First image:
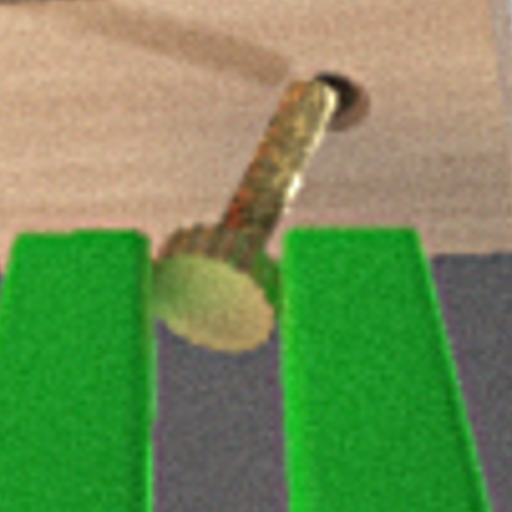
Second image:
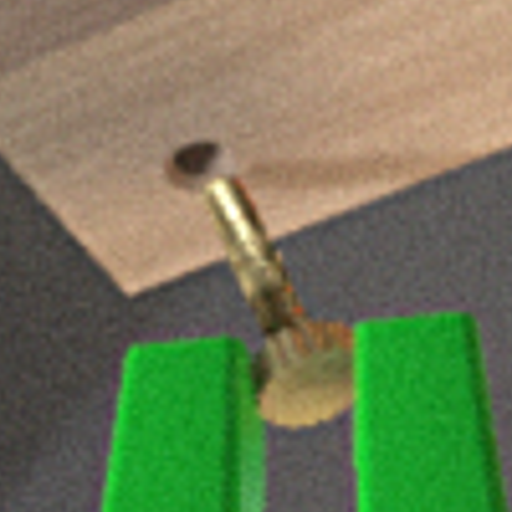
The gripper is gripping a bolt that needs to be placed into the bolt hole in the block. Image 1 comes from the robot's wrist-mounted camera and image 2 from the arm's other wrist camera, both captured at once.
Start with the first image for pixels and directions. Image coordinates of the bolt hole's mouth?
(329, 102)
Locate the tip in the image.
(310, 96)
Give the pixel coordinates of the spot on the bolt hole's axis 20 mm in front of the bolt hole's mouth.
(302, 287)
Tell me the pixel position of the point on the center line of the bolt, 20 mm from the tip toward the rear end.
(222, 275)
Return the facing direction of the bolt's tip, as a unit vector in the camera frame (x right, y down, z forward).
[0.34, -0.65, 0.68]
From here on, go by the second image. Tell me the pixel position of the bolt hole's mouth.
(200, 167)
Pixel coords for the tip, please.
(223, 191)
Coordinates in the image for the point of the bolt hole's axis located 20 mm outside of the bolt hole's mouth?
(229, 354)
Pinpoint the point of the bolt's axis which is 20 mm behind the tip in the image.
(303, 362)
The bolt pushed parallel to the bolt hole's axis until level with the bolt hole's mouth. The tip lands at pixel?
(220, 177)
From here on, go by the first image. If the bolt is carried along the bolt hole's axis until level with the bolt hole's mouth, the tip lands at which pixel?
(313, 82)
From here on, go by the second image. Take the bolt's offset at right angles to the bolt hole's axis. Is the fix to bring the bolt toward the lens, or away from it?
Toward the lens, 1.7 mm.
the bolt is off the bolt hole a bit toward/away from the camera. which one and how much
away, 1.7 mm
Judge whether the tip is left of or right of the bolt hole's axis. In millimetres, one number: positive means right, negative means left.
+1.6
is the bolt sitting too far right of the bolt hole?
yes
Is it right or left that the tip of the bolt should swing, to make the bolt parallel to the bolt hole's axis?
Right
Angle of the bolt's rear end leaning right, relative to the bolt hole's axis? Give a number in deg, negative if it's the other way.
+11.9
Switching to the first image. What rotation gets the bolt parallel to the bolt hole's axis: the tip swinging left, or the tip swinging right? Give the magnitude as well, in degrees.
Left, 12.0°
